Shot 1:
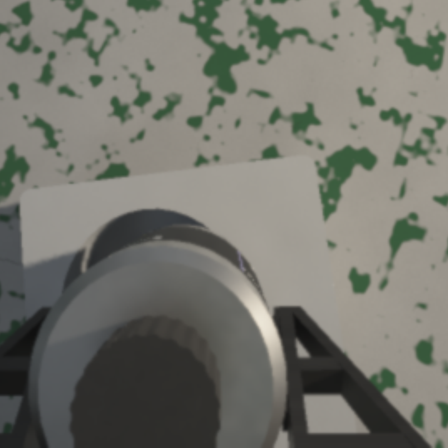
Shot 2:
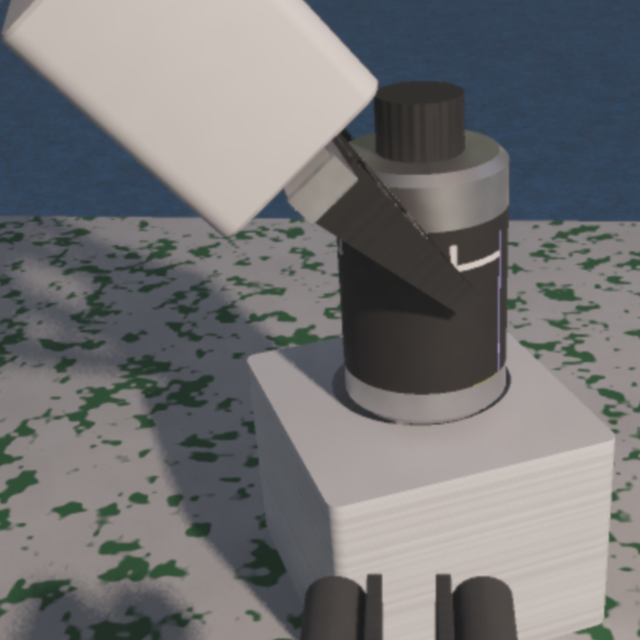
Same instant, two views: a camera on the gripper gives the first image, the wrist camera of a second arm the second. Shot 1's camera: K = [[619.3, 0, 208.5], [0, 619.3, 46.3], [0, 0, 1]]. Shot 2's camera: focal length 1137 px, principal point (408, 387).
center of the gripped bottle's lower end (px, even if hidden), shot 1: (182, 307)
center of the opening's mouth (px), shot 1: (152, 303)
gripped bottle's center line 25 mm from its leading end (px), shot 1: (173, 333)
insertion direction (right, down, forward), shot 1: [0.02, 0.21, 0.98]
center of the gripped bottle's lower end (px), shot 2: (425, 387)
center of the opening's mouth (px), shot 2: (421, 379)
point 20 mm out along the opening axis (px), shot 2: (418, 303)
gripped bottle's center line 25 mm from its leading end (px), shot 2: (423, 289)
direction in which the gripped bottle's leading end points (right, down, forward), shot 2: [0.03, 0.87, 0.48]
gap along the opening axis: 1.8 mm
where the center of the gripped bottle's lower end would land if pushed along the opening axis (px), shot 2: (426, 393)
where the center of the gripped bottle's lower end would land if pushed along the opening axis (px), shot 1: (182, 306)
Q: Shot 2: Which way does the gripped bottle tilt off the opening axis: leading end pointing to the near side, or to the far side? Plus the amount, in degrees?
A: 0.2° to the near side
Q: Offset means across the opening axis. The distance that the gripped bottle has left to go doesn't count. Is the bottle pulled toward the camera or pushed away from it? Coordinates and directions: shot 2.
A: pulled
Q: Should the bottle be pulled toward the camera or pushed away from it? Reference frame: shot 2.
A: pushed
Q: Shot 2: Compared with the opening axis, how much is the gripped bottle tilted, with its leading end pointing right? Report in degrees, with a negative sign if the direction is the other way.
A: -0.4
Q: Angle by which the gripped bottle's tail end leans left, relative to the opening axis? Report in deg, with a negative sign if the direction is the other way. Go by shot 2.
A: -0.4
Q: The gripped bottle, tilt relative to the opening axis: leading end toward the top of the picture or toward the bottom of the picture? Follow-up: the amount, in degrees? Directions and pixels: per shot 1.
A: 0.5° down
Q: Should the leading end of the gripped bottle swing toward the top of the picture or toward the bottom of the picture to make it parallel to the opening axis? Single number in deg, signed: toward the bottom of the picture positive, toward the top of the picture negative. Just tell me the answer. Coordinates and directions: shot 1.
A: -0.5
